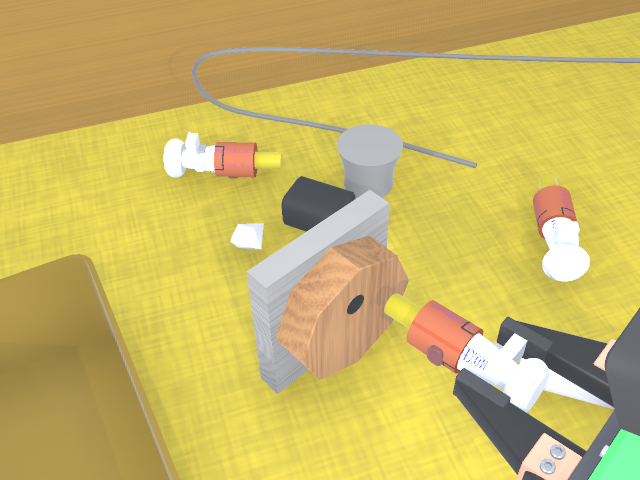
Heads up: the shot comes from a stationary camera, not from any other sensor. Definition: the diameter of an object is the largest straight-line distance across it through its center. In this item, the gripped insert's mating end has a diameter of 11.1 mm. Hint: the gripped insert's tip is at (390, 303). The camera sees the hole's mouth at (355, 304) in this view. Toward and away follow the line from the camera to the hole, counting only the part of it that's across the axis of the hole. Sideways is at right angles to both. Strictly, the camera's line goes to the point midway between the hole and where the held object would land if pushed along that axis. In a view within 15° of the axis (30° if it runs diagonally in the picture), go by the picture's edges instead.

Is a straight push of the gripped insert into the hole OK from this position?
No. Tilt the gripped insert's rear end 6 deg down in the image and 3 deg towards the camera, pivoting on its tip. Move the gripped insert 11 mm down in the image and 6 mm towards the camera. Then slide it straight in.
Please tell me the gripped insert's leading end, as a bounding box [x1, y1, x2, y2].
[384, 293, 397, 312]
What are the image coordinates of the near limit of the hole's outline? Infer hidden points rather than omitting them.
(351, 301)
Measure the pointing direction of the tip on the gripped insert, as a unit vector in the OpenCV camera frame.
[-0.76, -0.46, 0.46]
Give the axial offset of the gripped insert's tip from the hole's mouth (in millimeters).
11 mm
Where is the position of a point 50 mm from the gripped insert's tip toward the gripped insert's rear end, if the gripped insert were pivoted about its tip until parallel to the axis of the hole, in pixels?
(473, 367)
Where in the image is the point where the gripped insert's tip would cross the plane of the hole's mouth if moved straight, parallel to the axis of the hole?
(374, 290)
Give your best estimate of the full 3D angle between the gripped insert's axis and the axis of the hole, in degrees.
7 deg
